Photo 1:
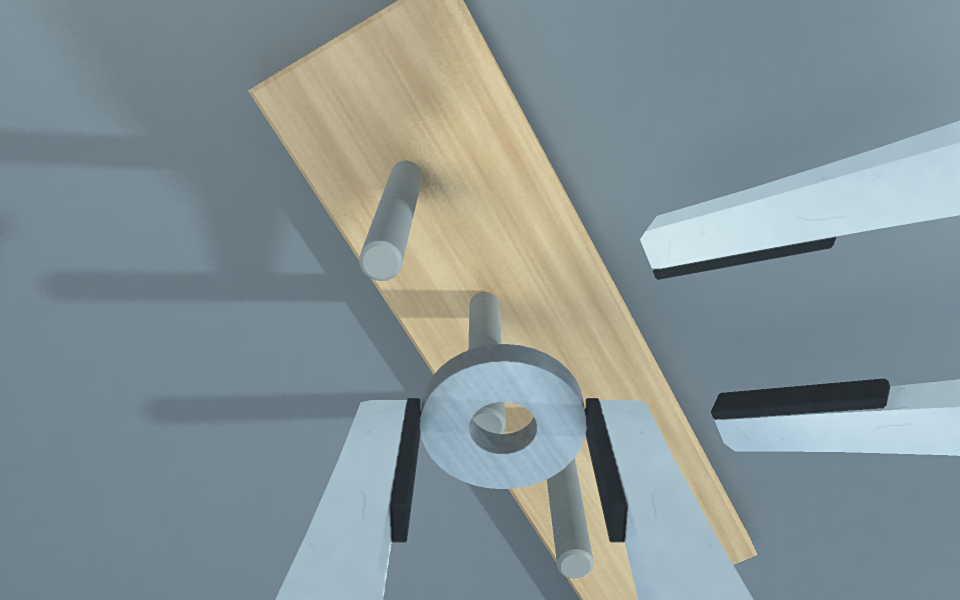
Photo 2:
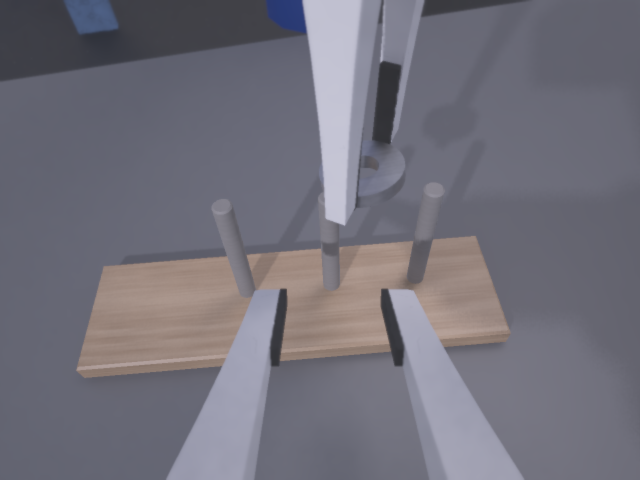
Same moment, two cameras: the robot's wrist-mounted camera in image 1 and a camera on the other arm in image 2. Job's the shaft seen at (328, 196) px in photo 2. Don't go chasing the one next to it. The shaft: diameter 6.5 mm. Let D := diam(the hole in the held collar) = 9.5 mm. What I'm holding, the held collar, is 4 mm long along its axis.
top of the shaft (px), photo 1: x=485, y=426
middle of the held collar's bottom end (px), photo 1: x=502, y=408
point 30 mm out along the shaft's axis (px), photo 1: x=487, y=548
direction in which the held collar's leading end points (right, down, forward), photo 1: [0.01, -0.53, 0.85]
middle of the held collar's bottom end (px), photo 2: x=363, y=179
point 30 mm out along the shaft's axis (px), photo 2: x=325, y=116
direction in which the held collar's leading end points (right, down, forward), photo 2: [0.17, 0.67, 0.72]
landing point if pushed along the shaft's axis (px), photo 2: x=361, y=213
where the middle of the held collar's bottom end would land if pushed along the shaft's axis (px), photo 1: x=500, y=362
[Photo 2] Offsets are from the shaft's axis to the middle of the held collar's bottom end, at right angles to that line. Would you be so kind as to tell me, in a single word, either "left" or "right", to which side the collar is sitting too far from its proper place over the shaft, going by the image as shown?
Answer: right
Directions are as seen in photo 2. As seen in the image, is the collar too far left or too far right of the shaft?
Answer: Too far right
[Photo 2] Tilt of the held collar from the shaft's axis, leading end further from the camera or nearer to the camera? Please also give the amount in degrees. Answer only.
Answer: 4 degrees nearer
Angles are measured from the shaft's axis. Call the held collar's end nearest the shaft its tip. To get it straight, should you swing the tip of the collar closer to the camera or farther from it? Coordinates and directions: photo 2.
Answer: farther
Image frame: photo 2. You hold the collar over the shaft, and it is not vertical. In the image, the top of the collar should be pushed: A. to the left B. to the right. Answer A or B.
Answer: B
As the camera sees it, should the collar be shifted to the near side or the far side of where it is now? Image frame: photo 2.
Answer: the far side
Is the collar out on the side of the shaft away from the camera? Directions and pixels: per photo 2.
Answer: No
